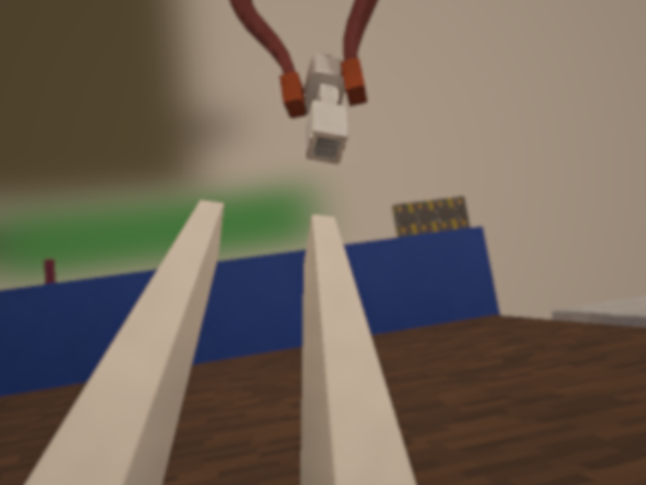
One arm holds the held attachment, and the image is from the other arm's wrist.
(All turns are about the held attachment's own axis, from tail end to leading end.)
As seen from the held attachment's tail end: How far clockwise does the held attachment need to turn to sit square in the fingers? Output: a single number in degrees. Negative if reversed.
26
